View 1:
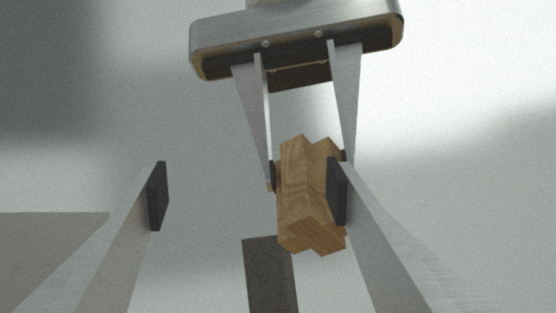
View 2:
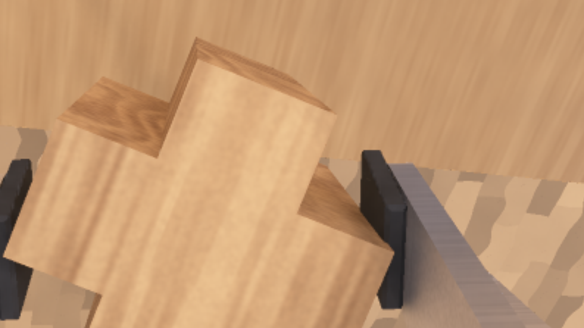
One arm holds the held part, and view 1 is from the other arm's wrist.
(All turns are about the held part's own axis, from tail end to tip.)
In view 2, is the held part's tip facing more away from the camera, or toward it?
away

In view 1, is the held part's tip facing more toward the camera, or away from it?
toward

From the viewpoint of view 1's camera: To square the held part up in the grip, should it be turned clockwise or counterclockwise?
clockwise
